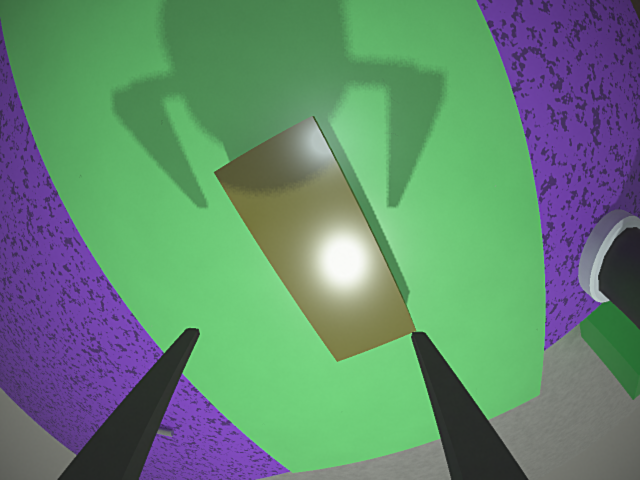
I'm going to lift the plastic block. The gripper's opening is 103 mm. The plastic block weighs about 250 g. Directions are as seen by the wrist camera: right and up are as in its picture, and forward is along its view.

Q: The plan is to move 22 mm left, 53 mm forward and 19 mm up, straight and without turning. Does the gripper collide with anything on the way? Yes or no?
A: Yes
